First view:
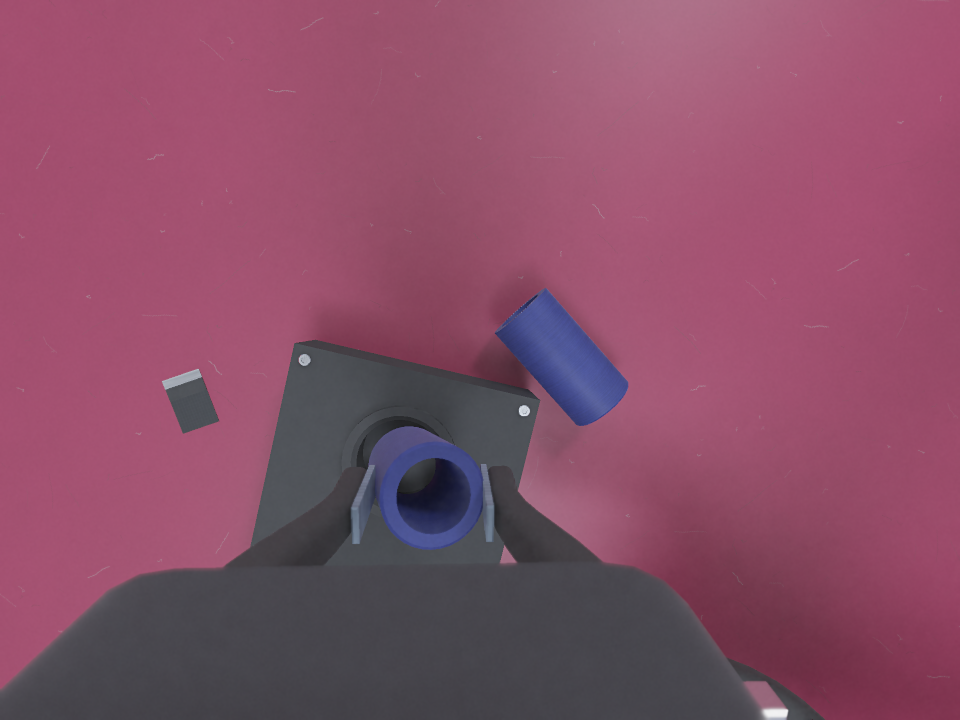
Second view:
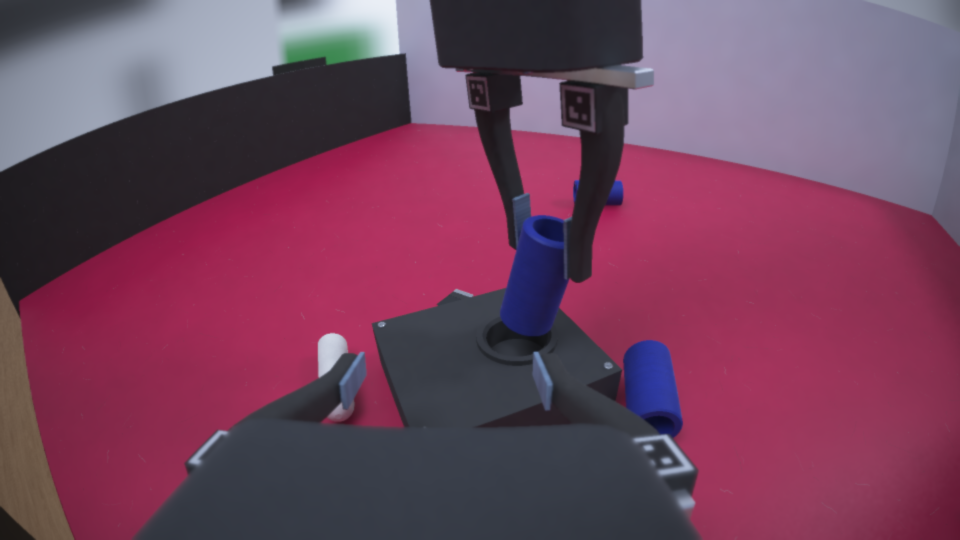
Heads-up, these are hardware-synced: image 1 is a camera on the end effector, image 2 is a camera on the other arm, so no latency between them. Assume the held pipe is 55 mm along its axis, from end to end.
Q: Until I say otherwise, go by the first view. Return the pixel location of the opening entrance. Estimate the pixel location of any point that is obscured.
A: (399, 464)

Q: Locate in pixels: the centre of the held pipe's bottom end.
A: (408, 466)

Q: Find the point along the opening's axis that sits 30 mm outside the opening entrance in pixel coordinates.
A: (391, 488)

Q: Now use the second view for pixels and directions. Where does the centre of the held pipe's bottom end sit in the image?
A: (526, 316)

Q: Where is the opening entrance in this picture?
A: (517, 333)

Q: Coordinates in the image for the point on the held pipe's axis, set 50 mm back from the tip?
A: (551, 238)

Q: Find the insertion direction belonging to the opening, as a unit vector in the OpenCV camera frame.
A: [0.04, 0.87, 0.50]

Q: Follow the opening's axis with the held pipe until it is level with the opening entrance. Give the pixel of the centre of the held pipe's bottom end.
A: (526, 335)

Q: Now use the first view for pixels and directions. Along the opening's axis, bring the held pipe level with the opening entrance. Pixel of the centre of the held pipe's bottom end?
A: (411, 457)

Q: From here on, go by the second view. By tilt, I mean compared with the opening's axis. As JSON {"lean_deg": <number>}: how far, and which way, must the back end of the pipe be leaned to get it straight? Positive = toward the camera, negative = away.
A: {"lean_deg": -5}

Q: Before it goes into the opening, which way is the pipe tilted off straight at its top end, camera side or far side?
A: Camera side

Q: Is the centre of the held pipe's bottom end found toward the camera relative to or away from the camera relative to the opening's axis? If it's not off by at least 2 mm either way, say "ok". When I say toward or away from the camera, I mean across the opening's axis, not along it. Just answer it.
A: ok

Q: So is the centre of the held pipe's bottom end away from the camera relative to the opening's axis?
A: No

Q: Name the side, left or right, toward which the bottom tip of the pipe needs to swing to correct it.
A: right
